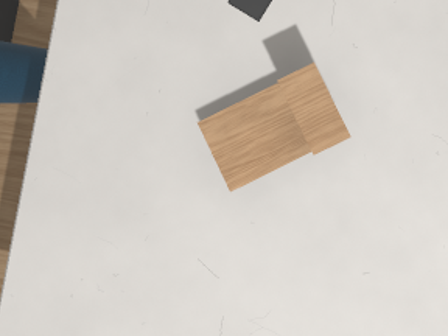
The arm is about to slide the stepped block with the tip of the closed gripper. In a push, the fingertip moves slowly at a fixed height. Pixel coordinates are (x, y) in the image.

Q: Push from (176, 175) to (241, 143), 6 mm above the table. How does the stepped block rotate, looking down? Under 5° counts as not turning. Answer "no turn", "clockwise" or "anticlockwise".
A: no turn
